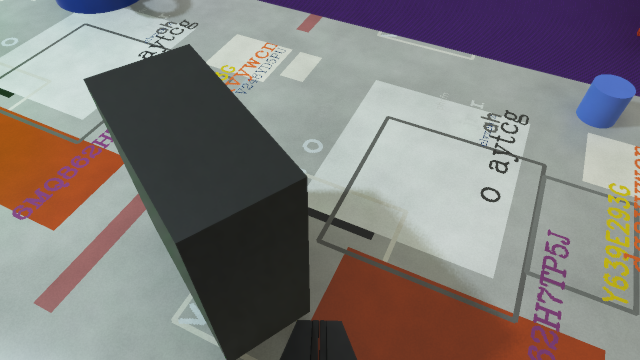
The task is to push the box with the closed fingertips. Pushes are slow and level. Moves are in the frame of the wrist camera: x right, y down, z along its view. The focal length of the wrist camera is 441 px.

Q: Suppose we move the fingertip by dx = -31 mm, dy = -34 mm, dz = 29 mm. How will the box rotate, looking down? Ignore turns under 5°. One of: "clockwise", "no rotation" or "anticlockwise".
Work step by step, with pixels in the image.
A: The push goes from (318, 346) to (230, 218).
In the image, it goes mostly up.
The center of mass is at (209, 208). Projected to the push's height, it's at (197, 169).
The push's line passes through the center of mass.
Pushing up, through the center of mass, slides it with almost no turn.
Answer: no rotation

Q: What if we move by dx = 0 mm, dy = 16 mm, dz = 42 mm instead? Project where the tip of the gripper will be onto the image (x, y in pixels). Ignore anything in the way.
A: (318, 346)

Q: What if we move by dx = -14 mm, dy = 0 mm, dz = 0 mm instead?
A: (270, 346)
